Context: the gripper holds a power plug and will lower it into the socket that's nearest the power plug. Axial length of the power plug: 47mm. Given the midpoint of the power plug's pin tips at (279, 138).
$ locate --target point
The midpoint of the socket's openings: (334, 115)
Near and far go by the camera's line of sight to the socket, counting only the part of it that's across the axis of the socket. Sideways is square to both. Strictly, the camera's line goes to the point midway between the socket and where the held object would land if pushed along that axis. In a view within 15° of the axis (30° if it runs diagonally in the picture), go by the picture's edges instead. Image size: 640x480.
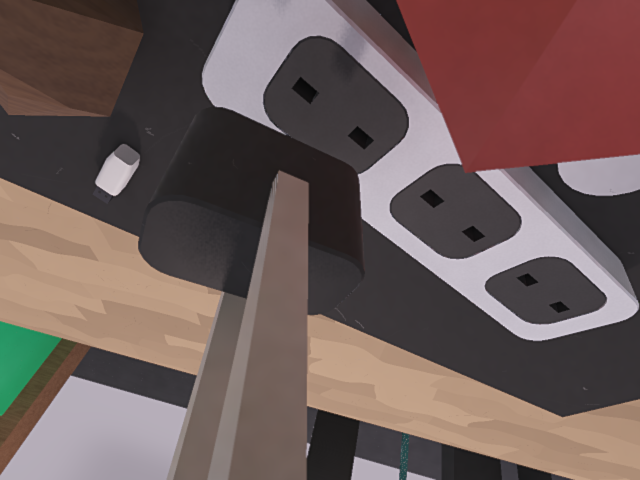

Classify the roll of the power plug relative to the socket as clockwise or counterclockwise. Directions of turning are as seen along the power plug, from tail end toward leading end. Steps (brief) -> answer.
Across its leading end, its midline runs from (232, 116) to (323, 158)
Matched to the socket, that would run from (235, 110) to (319, 163)
So it's rolled about 10° counterclockwise
So: counterclockwise

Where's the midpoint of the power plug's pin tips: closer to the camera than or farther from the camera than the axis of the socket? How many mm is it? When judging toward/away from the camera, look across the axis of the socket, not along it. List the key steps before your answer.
Leading end at (279, 138), socket at (334, 115)
Gap along the axis ≈ 13.4 mm
Pushed straight in, it lands at (292, 115)
Its miss has a component of 20.2 px farther from the camera
Scale that way ≈ 2.89 px/mm
Offset = 20.2 / 2.89 = 7.0 mm
So: 7.0 mm farther

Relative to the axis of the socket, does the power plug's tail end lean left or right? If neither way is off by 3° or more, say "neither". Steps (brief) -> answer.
Leading end at (279, 138)
30 mm back along its center line: (265, 209)
If it were straight, that would be at (241, 207)
The difference has a component of 23.0 px right
At about 4.38 px/mm, that's 23.0 / 4.38 = 5.3 mm
Its tail end leans asin(5.3 / 30) = 10° that way, so its leading end points left
So: right

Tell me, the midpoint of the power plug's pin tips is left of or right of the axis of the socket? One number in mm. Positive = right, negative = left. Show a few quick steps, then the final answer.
Leading end at (279, 138), socket at (334, 115)
Gap along the axis ≈ 13.4 mm
Pushed straight in, it lands at (292, 115)
Its miss has a component of 37.1 px left
Scale that way ≈ 3.3 px/mm
Offset = 37.1 / 3.3 = 11.2 mm
So: -11.2

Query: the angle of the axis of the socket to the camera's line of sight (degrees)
30

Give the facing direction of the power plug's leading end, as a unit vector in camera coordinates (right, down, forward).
[0.04, -0.74, 0.67]

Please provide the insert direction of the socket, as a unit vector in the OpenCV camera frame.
[0.23, -0.72, 0.66]
